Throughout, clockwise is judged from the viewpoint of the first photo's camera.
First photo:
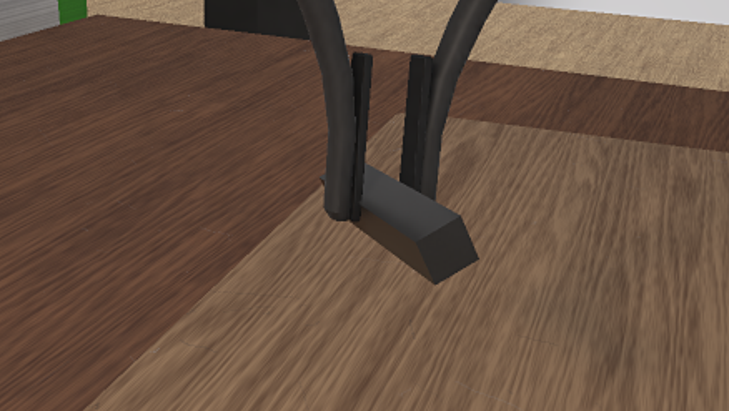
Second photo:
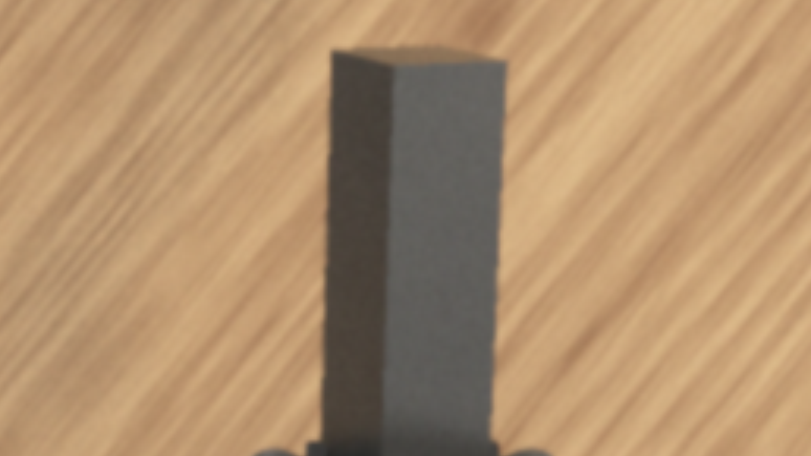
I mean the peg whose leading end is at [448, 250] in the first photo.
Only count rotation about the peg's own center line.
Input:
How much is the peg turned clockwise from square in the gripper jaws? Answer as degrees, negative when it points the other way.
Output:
-30
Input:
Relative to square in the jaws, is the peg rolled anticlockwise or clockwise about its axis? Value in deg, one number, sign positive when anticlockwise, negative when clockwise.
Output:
30
